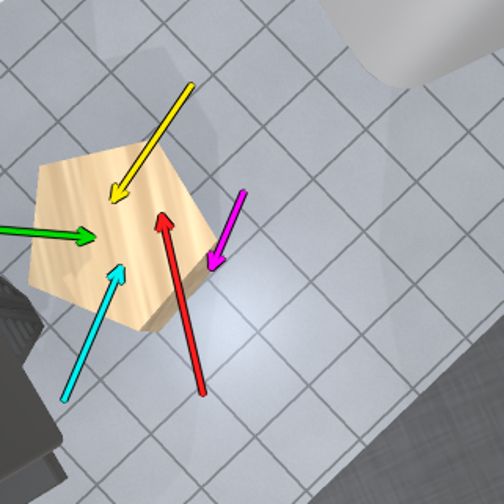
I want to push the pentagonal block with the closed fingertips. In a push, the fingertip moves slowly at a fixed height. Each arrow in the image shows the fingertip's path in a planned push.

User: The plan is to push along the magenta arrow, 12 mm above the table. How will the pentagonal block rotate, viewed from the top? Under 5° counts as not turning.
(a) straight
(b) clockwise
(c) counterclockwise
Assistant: b
